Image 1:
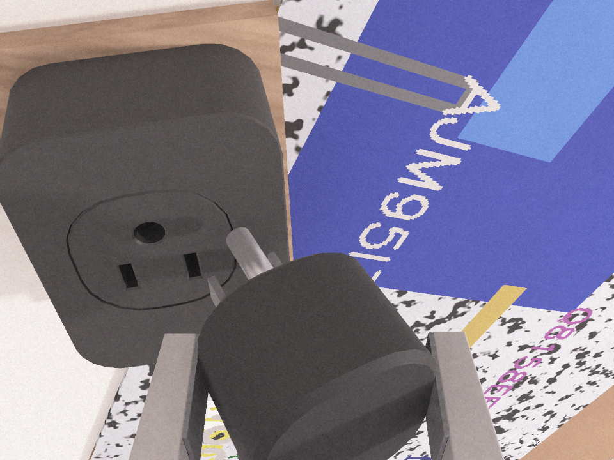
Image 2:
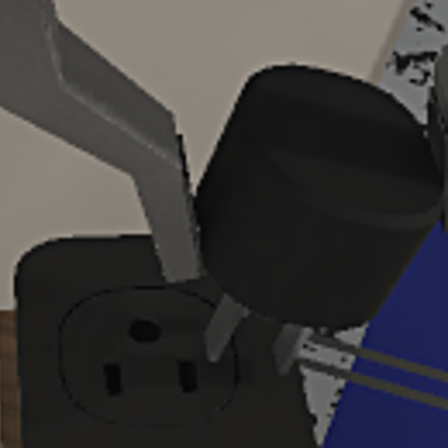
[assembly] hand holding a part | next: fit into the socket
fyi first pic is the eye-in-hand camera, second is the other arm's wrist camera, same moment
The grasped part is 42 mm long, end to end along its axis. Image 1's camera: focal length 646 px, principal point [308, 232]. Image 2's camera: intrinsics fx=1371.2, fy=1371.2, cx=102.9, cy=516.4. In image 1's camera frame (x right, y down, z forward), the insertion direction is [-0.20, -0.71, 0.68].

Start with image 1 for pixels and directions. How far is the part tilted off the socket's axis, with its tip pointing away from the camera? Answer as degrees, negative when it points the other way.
1
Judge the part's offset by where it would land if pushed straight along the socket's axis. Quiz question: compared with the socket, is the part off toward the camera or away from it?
Toward it
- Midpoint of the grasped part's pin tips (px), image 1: [239, 256]
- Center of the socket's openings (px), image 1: [156, 255]
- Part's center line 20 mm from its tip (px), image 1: [286, 332]
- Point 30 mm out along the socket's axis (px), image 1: [164, 390]
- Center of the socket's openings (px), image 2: [147, 354]
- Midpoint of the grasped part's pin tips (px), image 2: [240, 333]
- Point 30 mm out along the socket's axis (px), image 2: [157, 221]
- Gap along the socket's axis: 4 mm
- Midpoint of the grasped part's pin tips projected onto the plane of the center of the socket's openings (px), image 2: [238, 349]
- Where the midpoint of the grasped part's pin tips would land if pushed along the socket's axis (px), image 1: [236, 241]
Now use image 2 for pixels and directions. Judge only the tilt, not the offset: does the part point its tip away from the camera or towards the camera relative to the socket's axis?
Towards
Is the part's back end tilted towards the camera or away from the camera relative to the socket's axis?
Away
